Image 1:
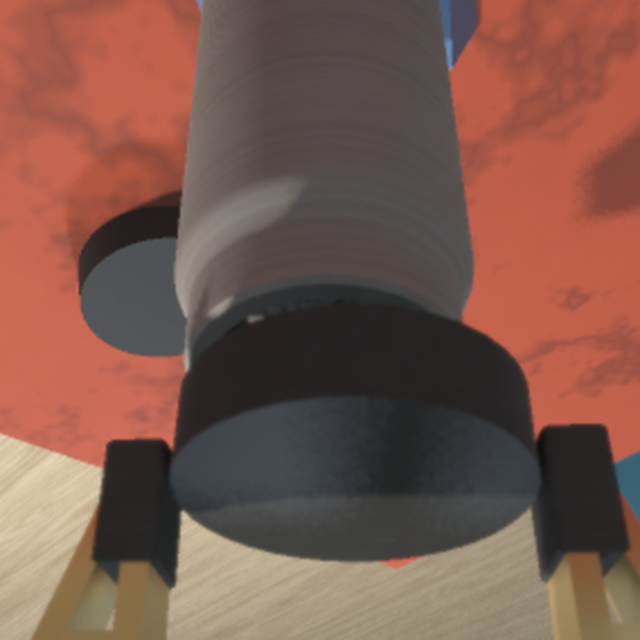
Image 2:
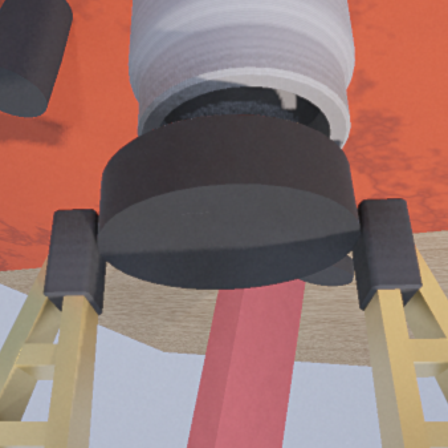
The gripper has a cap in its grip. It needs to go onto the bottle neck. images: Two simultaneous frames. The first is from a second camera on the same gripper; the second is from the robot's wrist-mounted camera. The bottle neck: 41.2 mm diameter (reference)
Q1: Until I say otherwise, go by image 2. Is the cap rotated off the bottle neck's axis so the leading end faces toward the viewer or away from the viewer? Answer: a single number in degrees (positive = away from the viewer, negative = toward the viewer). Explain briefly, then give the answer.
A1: If it were straight, the cap would be seen about 61° from end-on
It's seen about 61° from end-on
Its tail end leans 61 - 61 = 0°
Answer: 0

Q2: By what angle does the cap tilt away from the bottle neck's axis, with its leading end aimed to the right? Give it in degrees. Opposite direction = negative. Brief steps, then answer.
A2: Leading end at (224, 187)
10 mm back along its center line: (226, 234)
If it were straight, that would be at (225, 234)
The difference has a component of 1.4 px to the right
At about 5.37 px/mm, that's 1.4 / 5.37 = 0.3 mm
Its tail end leans asin(0.3 / 10) = 2° that way, so its leading end points to the left
Answer: -2

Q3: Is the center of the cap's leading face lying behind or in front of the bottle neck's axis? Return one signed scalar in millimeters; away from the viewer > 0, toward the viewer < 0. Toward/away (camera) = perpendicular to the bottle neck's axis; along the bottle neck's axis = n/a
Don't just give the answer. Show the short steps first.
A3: Image 2: leading end at (224, 187), bottle neck at (242, 142)
Image 1: leading end at (351, 413), bottle neck at (324, 374)
Let g be the gap along the axis, d the offset away from image 2's camera, and s the offset to the right in image 2
s ≈ -3.8 mm
In image 2 it looks 8.5 mm out along the axis: 0.83 g + 0.56 d + 0.01 s = 8.5
In image 1 it looks 5.4 mm out along the axis: 0.82 g - 0.57 d + 0.03 s = 5.4
Solving: g = 8.5 mm, d = 2.6 mm
Answer: 2.6

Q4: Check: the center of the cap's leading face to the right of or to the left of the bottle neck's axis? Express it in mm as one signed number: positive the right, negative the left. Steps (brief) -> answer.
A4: Leading end at (224, 187), bottle neck at (242, 142)
Gap along the axis ≈ 8.5 mm
Pushed straight on, it lands at (223, 150)
Its miss has a component of 19.2 px to the left
Scale that way ≈ 5.06 px/mm
Offset = 19.2 / 5.06 = 3.8 mm
Answer: -3.8
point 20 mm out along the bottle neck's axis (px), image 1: (326, 497)
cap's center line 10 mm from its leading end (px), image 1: (351, 477)
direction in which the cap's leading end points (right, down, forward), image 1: [0.04, -0.88, 0.47]
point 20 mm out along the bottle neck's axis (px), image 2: (245, 236)
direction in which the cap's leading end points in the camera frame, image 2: [-0.01, -0.90, 0.43]
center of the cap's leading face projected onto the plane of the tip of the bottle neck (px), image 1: (349, 363)
